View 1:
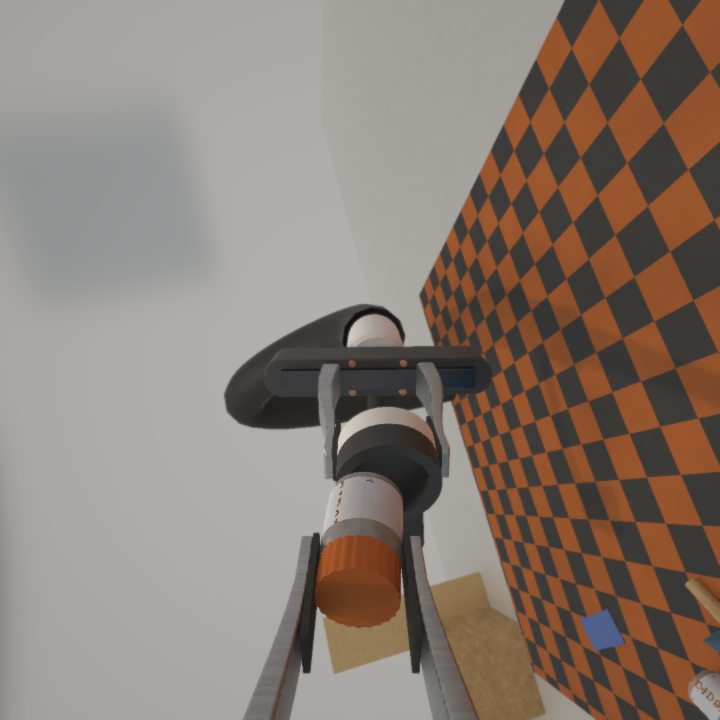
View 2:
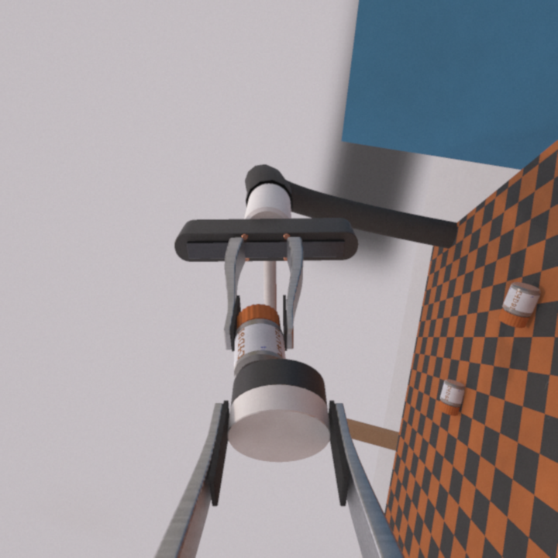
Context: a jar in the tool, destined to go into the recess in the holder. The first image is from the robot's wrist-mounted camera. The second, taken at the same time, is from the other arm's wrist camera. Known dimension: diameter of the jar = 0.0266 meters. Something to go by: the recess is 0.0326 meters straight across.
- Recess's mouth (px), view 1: (388, 486)
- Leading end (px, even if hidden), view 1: (366, 496)
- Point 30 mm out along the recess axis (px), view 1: (393, 552)
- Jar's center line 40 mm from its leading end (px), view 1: (357, 593)
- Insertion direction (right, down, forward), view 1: [0.00, -0.51, 0.86]
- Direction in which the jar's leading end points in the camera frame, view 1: [0.08, -0.44, 0.90]
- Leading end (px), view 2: (260, 376)
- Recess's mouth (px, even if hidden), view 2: (278, 387)
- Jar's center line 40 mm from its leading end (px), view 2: (258, 322)
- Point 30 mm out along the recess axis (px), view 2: (278, 338)
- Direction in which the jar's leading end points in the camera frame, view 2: [0.08, 0.56, -0.83]
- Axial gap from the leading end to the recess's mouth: 10.5 mm
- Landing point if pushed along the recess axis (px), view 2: (260, 394)
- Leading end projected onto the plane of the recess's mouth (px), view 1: (366, 476)

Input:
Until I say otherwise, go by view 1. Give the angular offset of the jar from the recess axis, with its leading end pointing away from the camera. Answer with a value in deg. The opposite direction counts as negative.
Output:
4.6

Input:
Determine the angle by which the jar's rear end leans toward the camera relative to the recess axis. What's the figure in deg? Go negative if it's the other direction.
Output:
4.6

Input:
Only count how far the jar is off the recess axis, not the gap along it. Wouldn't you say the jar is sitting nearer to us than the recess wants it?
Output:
Yes

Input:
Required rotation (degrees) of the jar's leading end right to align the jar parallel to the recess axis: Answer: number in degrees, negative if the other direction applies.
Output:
-4.2

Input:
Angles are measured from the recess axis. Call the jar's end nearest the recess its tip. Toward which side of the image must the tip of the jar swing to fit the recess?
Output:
Left

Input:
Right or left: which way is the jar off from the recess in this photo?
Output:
It's off to the left.

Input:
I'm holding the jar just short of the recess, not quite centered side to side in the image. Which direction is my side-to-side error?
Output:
Leftward.

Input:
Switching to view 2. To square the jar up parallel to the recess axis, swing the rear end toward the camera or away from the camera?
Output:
Toward

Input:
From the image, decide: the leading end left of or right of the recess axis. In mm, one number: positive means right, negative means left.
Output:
-8.7

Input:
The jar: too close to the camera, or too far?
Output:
Too far

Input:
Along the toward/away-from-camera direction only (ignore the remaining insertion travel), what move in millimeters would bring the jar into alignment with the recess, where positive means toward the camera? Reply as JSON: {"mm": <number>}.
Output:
{"mm": 5.7}
